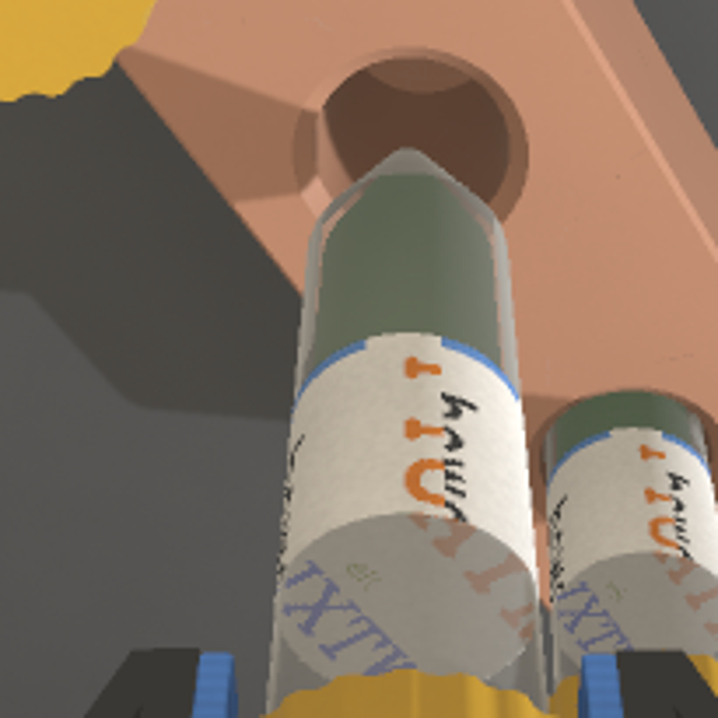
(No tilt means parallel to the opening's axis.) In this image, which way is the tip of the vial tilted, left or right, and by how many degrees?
Left, 3 degrees
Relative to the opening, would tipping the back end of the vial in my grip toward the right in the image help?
No
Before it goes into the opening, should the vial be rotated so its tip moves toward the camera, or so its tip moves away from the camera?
It should be rotated so its tip moves away from the camera.
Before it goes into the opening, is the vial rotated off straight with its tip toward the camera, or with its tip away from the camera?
It's rotated with its tip toward the camera.
